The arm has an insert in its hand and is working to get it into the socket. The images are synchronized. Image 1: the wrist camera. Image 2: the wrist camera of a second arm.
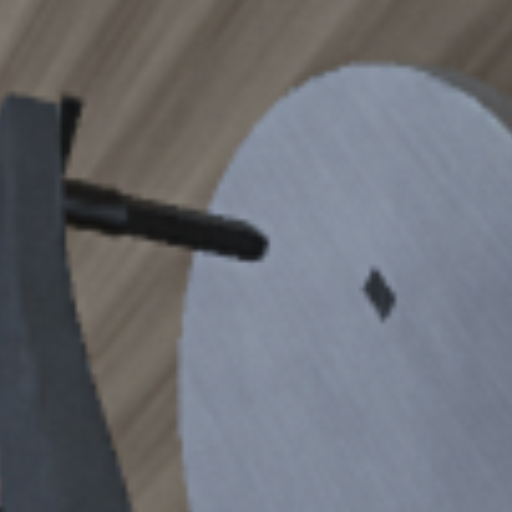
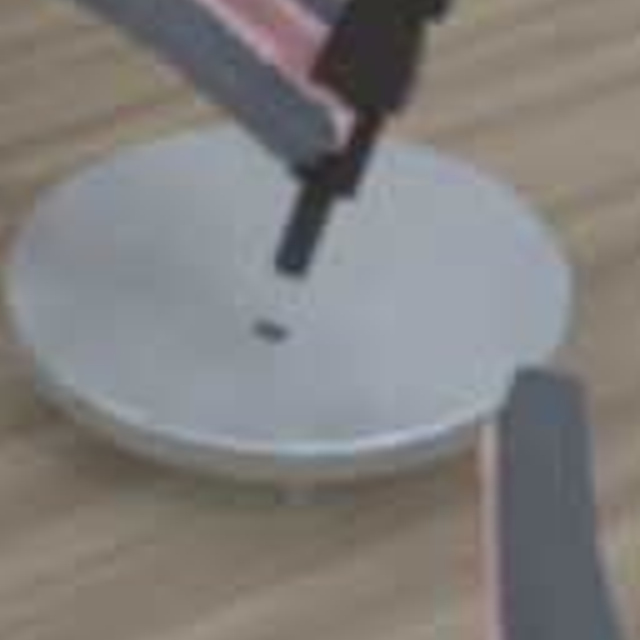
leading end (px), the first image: [262, 244]
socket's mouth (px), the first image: [379, 294]
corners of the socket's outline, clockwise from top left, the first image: [374, 265], [396, 299], [383, 322], [362, 288]
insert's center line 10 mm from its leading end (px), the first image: [153, 220]
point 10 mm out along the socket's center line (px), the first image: [282, 295]
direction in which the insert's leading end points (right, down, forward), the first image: [0.97, 0.22, 0.13]
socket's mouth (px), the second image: [270, 330]
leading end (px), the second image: [288, 271]
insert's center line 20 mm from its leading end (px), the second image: [339, 136]
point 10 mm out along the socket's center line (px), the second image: [273, 255]
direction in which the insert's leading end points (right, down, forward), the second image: [-0.26, 0.63, 0.73]
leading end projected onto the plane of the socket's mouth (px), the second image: [285, 354]
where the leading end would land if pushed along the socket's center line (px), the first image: [367, 244]
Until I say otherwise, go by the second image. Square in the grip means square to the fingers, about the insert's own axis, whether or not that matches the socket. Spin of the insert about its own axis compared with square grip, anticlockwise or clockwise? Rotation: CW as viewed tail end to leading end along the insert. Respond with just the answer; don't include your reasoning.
anticlockwise
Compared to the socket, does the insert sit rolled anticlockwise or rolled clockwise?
anticlockwise
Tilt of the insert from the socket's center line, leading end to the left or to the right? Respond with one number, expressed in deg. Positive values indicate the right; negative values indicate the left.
-13
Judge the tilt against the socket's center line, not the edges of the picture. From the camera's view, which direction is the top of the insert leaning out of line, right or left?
Right
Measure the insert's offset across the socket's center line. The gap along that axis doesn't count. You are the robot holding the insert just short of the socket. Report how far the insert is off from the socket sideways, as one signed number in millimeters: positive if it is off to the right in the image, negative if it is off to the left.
+1.7 mm
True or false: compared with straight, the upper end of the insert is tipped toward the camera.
True
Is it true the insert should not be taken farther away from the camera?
No
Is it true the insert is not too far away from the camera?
Yes
